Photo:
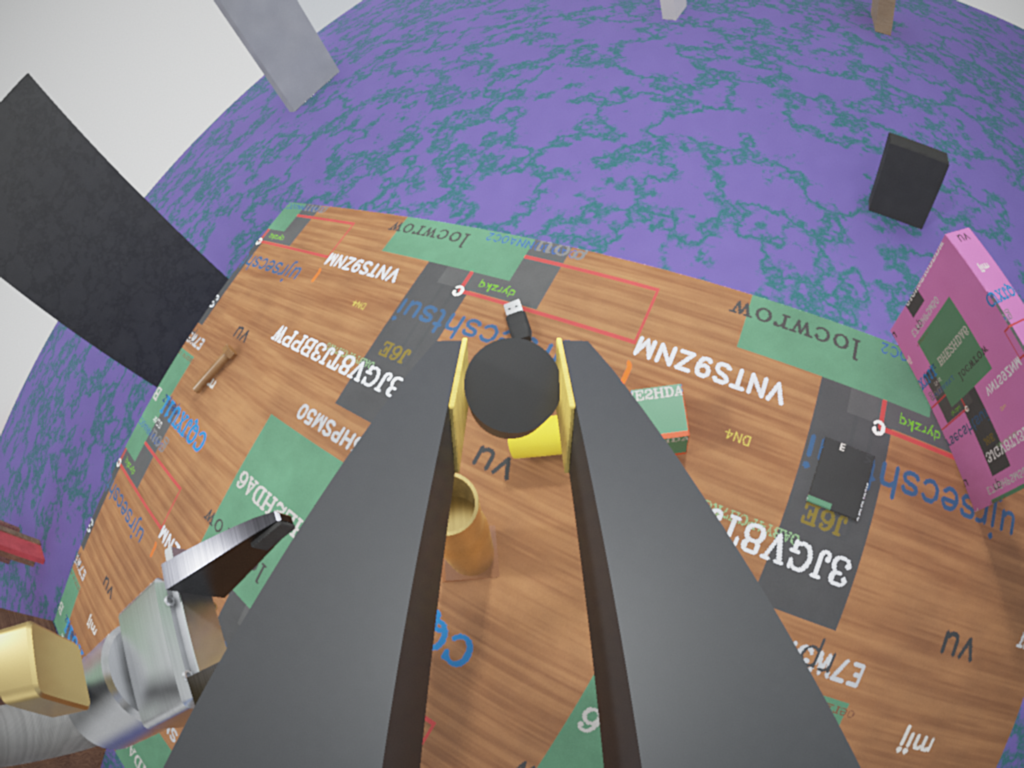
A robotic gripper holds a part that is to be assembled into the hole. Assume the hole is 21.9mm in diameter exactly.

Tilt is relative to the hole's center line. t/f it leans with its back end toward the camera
true

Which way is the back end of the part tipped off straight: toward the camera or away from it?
The back end is tipped toward the camera.

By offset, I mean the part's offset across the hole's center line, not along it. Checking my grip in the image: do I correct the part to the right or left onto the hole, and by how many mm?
Left, 26.2 mm

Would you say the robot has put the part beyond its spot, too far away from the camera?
Yes

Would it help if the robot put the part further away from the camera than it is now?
No
